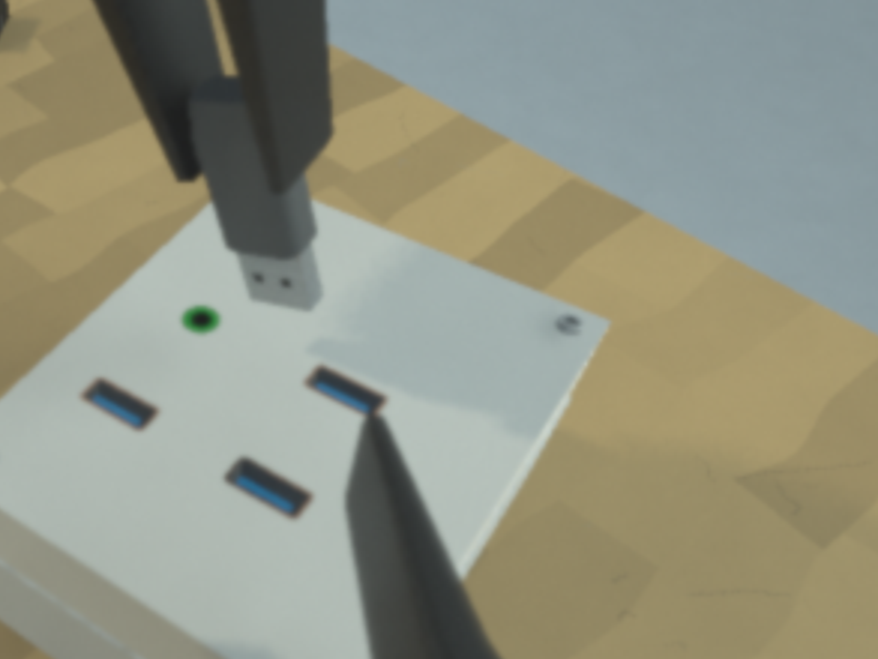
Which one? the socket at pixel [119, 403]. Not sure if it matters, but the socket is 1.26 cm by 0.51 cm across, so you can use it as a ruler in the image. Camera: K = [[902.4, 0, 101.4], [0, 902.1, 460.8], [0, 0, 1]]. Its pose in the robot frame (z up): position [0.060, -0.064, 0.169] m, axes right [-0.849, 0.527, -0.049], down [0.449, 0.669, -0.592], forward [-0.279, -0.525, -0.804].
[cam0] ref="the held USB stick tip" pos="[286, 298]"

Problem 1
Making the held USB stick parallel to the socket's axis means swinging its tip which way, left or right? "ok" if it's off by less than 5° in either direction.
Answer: left

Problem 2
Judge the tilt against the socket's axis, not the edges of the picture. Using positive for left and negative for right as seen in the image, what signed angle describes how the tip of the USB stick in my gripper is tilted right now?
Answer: -17.8°

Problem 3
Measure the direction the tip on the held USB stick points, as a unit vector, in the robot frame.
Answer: [-0.20, 0.24, -0.95]

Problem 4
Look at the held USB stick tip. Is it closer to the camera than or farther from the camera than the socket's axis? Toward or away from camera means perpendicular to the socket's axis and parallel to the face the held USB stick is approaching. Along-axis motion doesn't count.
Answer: farther

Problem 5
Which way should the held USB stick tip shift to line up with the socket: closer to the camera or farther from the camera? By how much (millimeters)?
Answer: closer, 15.1 mm

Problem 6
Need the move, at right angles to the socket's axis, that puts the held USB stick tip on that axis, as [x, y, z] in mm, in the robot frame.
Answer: [30.6, -4.7, 0.0]

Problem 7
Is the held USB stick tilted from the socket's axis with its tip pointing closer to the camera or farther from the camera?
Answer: closer

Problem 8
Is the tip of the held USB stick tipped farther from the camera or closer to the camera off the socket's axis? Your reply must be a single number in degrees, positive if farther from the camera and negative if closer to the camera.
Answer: -4.3

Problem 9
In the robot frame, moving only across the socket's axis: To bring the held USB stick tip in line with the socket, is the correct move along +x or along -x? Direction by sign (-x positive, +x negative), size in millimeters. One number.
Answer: -30.6

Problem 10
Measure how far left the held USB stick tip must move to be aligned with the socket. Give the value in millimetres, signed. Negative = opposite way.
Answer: 27.0

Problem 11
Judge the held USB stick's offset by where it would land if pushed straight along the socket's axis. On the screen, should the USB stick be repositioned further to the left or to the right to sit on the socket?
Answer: It should be repositioned further to the left.

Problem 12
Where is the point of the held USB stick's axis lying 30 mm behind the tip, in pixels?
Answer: [244, 140]

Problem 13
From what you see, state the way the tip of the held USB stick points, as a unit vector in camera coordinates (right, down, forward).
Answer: [0.34, 0.64, 0.69]

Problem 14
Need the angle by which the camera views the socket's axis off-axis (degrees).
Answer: 40.0°

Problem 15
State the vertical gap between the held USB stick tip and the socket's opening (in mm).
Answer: 11.6 mm

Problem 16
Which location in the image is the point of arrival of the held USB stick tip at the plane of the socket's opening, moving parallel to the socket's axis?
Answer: [278, 346]
